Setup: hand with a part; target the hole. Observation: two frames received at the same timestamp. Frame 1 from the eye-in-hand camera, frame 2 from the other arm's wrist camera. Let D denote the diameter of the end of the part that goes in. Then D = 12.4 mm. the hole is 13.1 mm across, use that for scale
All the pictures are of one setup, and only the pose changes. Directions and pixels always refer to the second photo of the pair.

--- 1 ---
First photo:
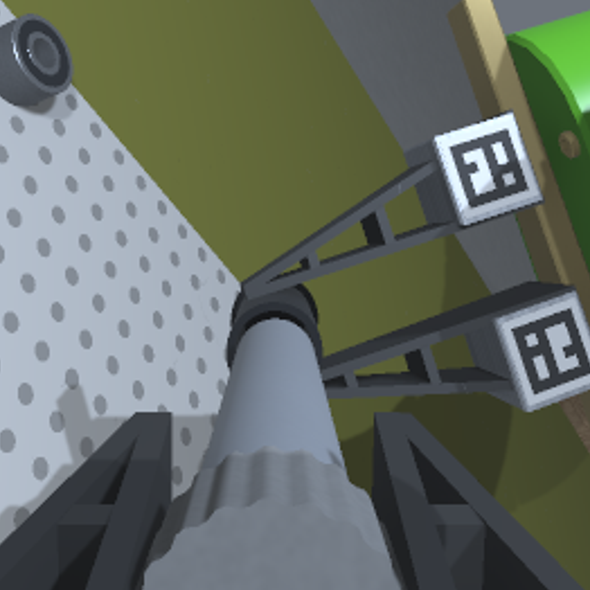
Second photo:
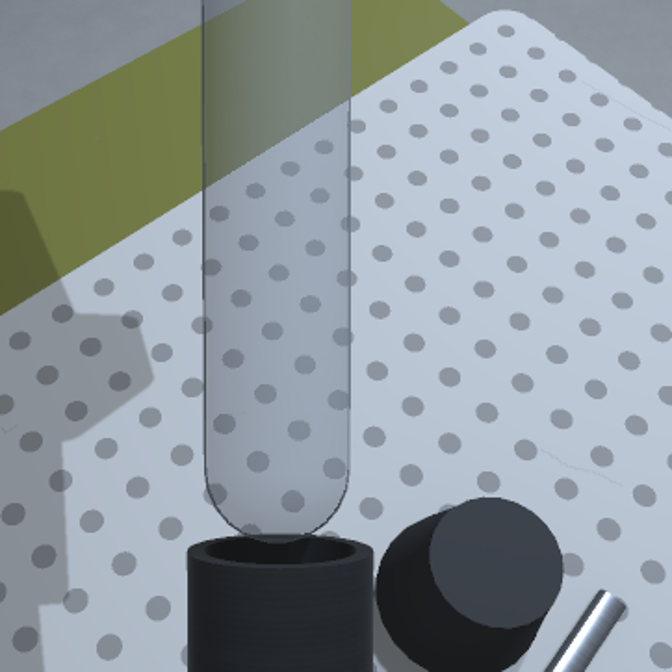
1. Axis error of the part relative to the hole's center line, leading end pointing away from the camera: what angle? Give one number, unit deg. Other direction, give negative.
0
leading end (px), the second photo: [277, 540]
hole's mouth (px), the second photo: [280, 548]
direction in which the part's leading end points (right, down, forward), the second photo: [0.00, 1.00, 0.04]
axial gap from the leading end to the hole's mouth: 0.7 mm

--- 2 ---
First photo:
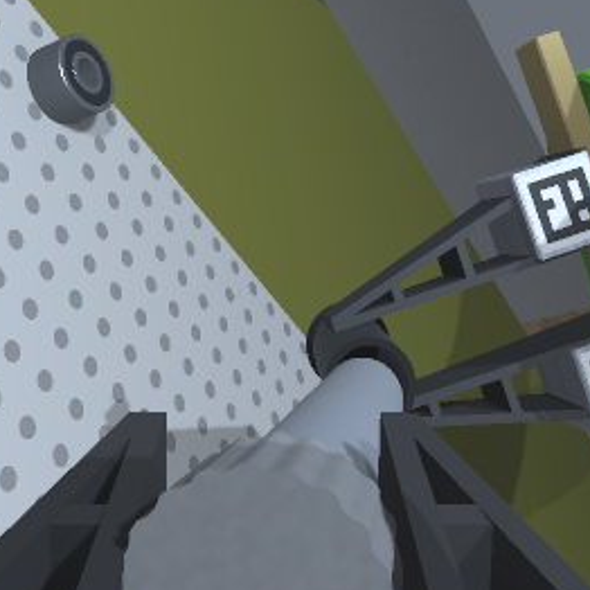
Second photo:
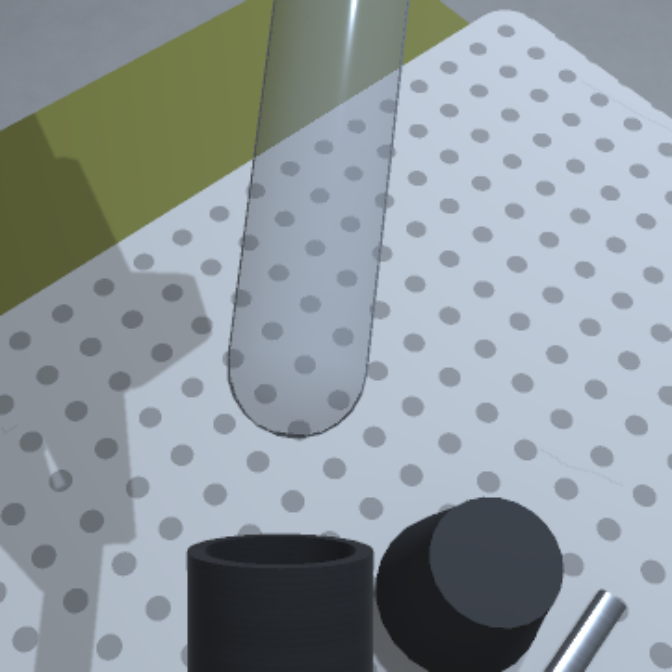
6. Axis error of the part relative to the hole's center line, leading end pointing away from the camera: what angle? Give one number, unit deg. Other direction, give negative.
-7
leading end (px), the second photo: [288, 436]
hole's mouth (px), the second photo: [280, 548]
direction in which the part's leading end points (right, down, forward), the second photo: [-0.12, 0.99, -0.09]
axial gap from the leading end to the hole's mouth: 9.6 mm
